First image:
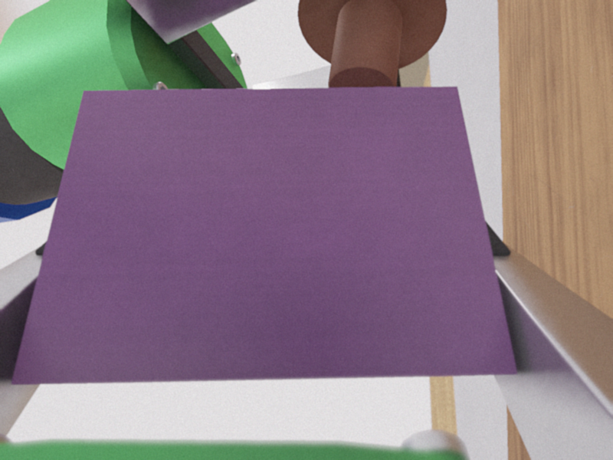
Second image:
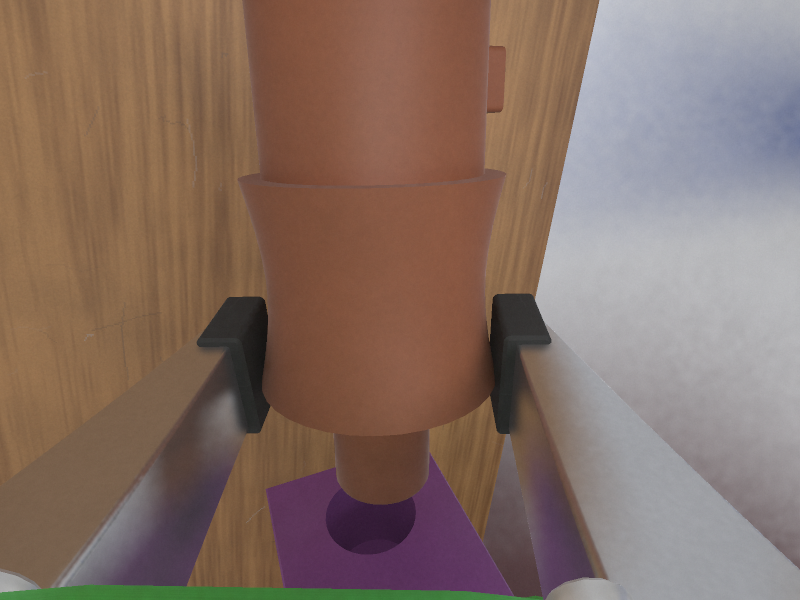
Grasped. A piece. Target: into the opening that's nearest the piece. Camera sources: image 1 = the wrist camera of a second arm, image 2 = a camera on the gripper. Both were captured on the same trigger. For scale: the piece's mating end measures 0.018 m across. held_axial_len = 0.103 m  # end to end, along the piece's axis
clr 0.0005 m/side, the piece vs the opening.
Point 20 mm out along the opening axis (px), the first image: (366, 76)
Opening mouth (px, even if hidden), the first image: (372, 136)
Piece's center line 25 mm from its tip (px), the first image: (370, 15)
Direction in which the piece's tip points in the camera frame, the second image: [0.02, 0.95, 0.32]
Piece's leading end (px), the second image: (383, 473)
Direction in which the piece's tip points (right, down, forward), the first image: [-0.15, 0.95, -0.29]
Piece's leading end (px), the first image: (361, 89)
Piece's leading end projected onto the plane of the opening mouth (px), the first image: (364, 131)
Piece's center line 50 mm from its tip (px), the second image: (374, 216)
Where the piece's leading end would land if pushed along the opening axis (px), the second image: (386, 517)
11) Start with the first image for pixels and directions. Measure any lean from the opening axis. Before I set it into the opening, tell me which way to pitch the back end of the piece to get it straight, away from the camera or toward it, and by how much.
Away from the camera by 3°
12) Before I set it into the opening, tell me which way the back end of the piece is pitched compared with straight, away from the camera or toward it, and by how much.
Toward the camera by 3°
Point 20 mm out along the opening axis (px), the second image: (364, 442)
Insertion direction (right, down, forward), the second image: [0.03, 0.87, 0.49]
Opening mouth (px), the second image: (370, 512)
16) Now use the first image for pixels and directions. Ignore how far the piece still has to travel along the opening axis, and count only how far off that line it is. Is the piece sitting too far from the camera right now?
No
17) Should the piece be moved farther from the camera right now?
Yes
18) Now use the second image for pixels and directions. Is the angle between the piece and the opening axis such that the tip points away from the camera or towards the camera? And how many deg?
Towards, 10°
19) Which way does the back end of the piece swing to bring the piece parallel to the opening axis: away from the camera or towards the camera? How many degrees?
Towards, 10°
